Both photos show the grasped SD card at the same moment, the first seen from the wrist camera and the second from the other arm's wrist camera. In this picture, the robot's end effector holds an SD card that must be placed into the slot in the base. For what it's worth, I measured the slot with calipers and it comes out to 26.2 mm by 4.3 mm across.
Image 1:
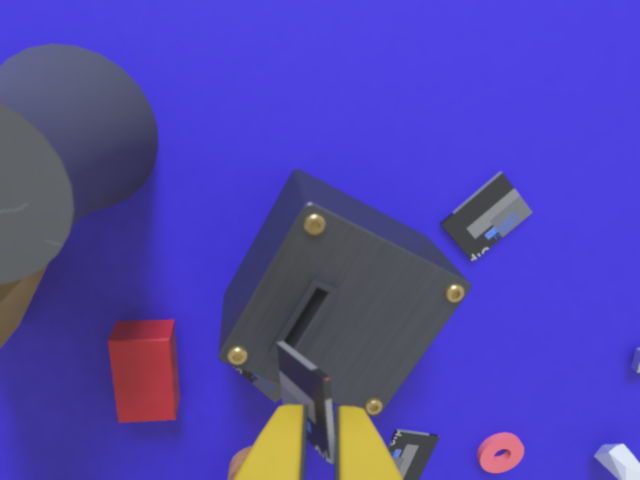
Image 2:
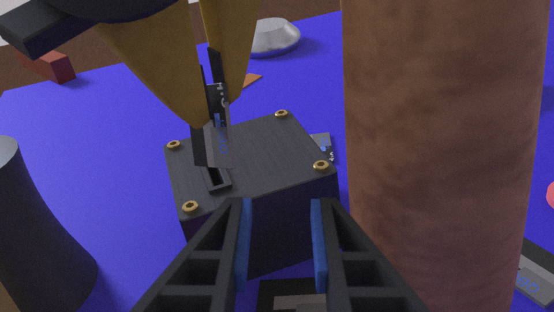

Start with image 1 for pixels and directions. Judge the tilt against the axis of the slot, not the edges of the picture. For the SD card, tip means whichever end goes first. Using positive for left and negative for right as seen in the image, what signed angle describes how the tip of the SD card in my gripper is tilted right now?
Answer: 20°

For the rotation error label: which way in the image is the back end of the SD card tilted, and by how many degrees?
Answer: Right, 20°

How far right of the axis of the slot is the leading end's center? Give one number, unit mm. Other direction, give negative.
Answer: -9.1

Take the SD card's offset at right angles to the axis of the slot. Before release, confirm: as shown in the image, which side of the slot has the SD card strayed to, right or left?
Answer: Left

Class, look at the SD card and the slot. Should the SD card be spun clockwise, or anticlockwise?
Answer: clockwise

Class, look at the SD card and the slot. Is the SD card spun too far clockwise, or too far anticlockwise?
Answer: anticlockwise

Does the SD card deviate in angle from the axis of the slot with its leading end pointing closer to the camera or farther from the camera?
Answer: farther

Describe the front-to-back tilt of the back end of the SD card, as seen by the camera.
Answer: Leaning toward the camera

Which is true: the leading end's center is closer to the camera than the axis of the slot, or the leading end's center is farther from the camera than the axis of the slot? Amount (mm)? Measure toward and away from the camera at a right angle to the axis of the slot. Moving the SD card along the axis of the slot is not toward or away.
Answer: 12.4 mm farther

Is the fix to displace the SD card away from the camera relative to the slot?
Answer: No
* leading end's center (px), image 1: (282,377)
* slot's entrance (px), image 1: (303,323)
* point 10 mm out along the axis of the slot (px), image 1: (306,340)
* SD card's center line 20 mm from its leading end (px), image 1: (310,403)
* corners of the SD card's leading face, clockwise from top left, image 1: (276,342), (282,340), (289,411), (283,413)
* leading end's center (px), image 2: (214,167)
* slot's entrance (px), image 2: (212,167)
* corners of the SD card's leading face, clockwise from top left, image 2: (194,165), (198,165), (236,168), (232,169)
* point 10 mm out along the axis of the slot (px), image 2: (207,148)
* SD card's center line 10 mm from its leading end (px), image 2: (211,141)
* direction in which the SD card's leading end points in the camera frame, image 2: [0.10, 0.98, 0.14]
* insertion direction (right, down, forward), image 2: [0.15, 0.83, 0.53]
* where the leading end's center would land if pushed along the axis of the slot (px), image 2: (219,187)
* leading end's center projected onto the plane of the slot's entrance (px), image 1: (280,358)
